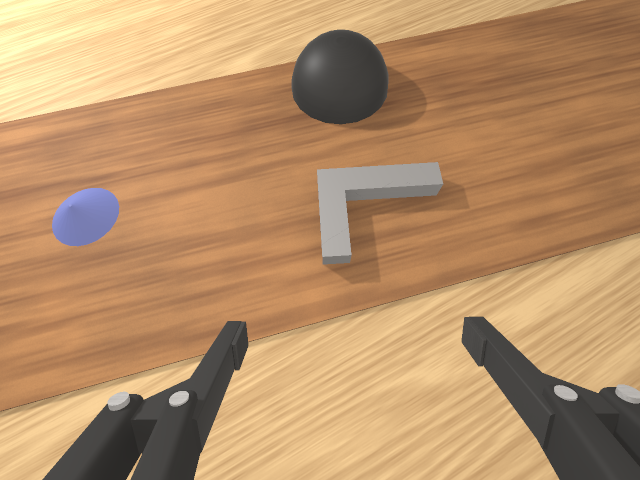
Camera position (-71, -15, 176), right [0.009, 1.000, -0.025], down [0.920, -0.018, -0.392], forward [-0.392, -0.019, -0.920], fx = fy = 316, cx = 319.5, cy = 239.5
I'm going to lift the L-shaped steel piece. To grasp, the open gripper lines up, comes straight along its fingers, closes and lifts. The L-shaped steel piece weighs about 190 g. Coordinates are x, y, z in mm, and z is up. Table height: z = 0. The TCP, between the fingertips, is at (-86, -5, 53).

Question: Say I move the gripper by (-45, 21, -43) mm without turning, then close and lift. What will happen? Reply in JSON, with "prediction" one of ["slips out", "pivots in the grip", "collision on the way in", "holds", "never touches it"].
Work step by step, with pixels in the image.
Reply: Open fingertips: (309, 257) and (455, 254)
Their height above the table: 11 mm
Way in: clear.
The fingers overlap it by 2 mm from their tips.
They meet a corner or a slope.
That's too steep for friction to hold.
Answer: {"prediction": "slips out"}
